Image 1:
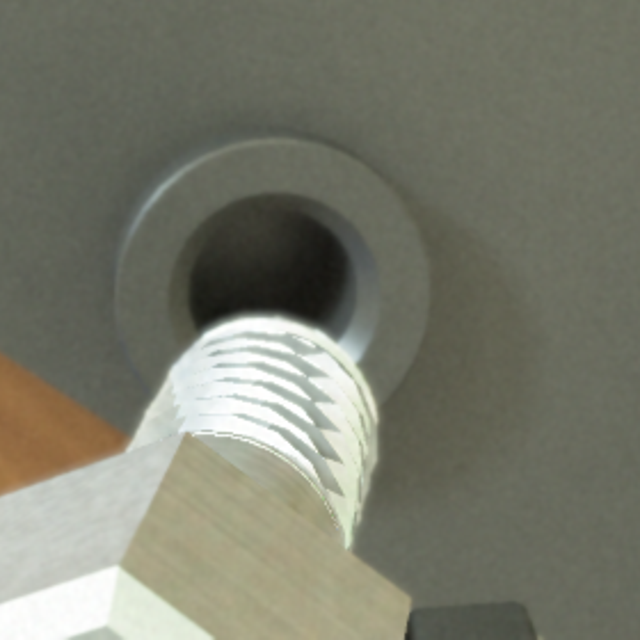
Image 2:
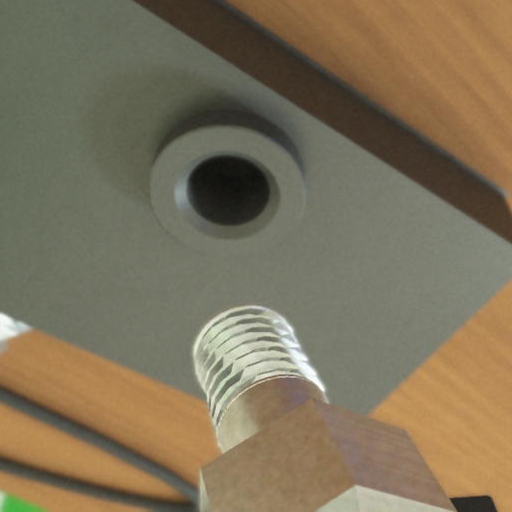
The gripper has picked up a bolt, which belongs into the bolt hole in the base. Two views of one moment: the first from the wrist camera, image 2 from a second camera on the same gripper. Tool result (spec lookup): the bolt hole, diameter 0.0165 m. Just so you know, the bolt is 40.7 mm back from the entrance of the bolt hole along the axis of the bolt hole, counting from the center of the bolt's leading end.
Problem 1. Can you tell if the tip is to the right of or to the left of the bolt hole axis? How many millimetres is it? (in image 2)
Right, 5 mm
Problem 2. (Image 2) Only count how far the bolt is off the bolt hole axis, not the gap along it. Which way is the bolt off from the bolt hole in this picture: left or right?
right
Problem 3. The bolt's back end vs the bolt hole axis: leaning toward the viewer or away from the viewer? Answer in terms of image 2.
Toward
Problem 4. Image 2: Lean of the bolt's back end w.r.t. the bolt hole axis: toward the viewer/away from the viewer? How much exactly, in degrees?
Toward, 9°
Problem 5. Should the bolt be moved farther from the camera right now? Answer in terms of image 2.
No
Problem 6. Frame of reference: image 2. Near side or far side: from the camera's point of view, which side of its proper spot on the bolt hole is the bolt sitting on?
Far side
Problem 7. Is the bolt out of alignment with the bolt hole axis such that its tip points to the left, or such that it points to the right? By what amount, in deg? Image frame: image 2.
Left, 15°
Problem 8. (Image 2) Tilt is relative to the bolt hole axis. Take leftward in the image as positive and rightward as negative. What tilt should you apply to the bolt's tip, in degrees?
-15°
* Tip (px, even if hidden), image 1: (272, 415)
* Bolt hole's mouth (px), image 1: (274, 297)
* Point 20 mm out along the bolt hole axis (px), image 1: (299, 358)
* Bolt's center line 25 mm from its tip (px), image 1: (196, 602)
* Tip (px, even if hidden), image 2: (242, 345)
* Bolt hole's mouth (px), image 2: (227, 196)
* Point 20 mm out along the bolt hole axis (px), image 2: (221, 256)
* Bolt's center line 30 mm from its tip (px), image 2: (299, 481)
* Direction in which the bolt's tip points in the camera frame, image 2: [-0.35, -0.45, 0.82]
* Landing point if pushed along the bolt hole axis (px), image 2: (250, 205)
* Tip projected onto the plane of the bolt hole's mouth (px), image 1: (229, 277)
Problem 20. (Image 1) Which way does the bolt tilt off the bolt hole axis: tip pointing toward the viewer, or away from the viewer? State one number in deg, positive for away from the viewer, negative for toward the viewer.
-1
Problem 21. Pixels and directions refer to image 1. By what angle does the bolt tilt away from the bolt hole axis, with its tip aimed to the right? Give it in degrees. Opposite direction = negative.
17
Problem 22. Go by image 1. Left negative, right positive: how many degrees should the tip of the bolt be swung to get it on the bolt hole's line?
-17°
